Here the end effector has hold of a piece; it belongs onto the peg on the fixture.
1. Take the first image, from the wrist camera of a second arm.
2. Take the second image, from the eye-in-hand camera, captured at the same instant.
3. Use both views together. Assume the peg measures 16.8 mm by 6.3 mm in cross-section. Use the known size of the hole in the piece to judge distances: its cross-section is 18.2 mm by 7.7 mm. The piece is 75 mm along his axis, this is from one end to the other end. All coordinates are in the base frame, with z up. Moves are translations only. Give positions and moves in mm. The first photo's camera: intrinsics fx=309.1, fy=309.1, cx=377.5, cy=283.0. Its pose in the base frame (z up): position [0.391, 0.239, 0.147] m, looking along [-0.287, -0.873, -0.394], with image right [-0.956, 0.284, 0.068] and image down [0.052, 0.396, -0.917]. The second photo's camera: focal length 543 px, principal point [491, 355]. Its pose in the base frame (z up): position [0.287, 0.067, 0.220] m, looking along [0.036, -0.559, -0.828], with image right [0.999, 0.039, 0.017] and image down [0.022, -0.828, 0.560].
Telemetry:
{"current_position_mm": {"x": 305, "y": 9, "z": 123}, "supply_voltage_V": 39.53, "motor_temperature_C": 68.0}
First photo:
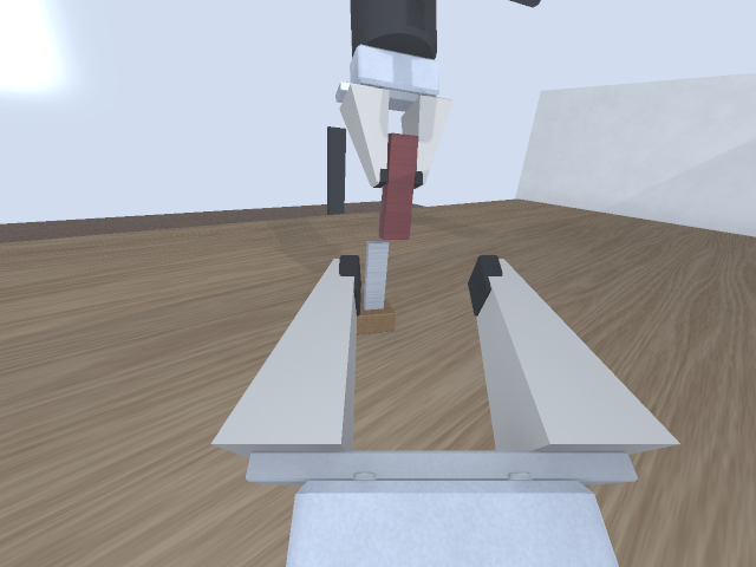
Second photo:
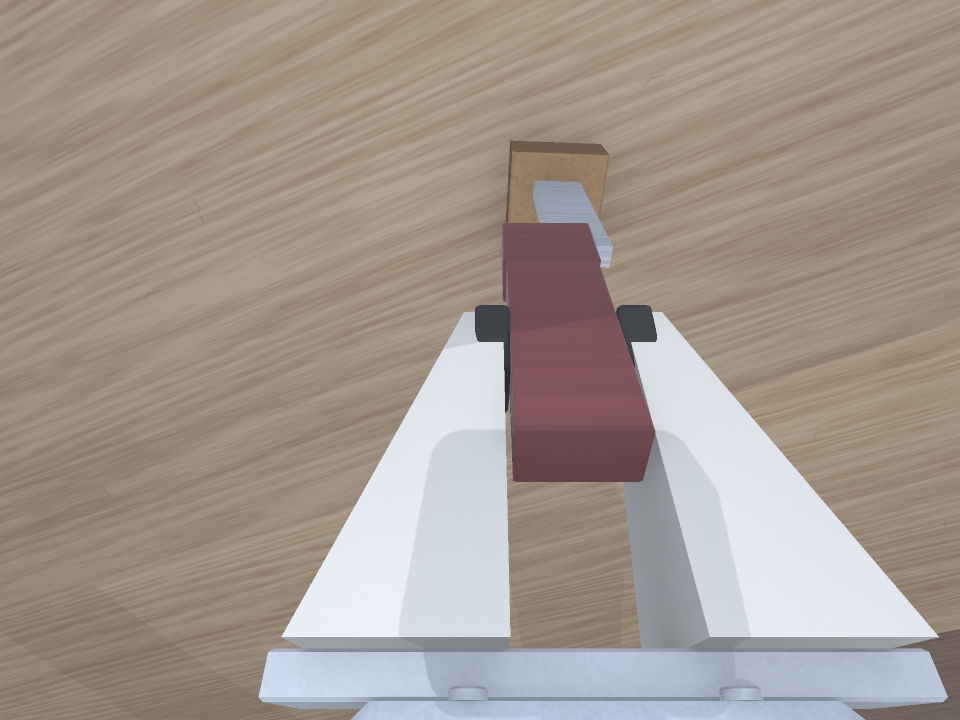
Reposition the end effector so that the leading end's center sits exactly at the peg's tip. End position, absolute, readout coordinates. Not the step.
{"x": 316, "y": 4, "z": 119}
